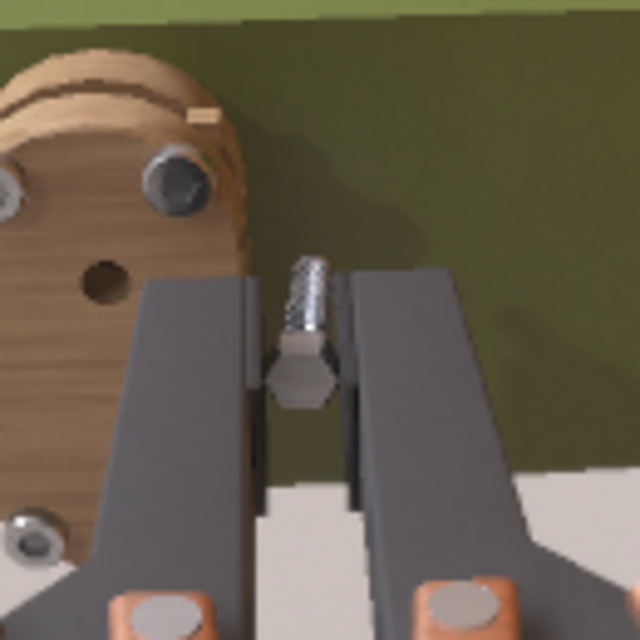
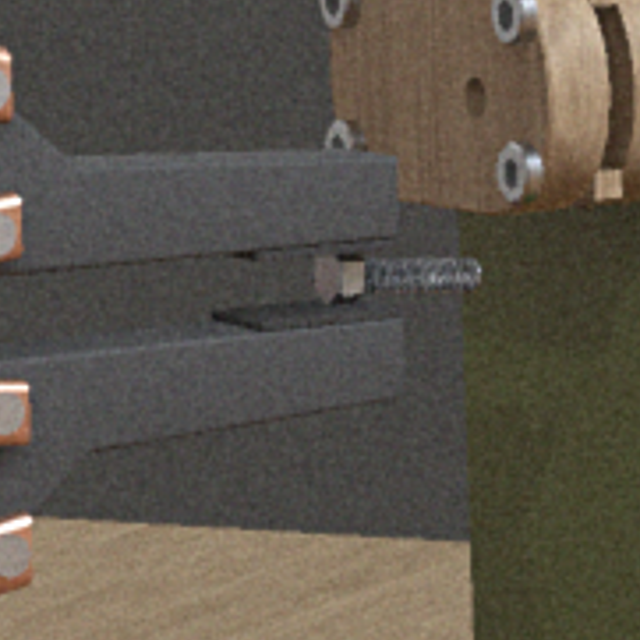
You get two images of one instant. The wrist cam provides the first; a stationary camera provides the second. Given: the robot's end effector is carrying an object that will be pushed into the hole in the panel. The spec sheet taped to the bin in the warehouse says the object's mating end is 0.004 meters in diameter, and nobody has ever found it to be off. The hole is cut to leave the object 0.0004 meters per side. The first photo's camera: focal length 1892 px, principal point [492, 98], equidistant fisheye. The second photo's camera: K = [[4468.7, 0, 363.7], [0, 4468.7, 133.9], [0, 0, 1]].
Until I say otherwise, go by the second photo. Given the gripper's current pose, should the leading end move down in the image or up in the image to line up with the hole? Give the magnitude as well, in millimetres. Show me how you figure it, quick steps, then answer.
Leading end at [472, 274], hole at [475, 97]
Gap along the axis ≈ 1.7 mm
Pushed straight in, it lands at [486, 273]
Its miss has a component of 176.0 px down in the image
Scale that way ≈ 8.93 px/mm
Offset = 176.0 / 8.93 = 19.7 mm
Answer: 19.7 mm up
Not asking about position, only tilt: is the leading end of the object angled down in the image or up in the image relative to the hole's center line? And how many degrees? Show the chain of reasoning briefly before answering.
Leading end at [472, 274]
10 mm back along its center line: [394, 275]
If it were straight, that would be at [394, 282]
The difference has a component of 7.8 px up in the image
At about 9.02 px/mm, that's 7.8 / 9.02 = 0.9 mm
Its back end leans asin(0.9 / 10) = 5° that way, so its leading end points down in the image
Answer: 5° down
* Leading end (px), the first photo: [313, 274]
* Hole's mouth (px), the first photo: [105, 283]
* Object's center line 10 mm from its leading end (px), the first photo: [307, 329]
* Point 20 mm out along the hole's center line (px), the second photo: [317, 110]
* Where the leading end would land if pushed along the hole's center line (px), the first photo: [313, 265]
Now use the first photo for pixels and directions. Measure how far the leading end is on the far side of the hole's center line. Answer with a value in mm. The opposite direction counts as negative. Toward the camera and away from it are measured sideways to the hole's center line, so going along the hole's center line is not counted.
-3.0
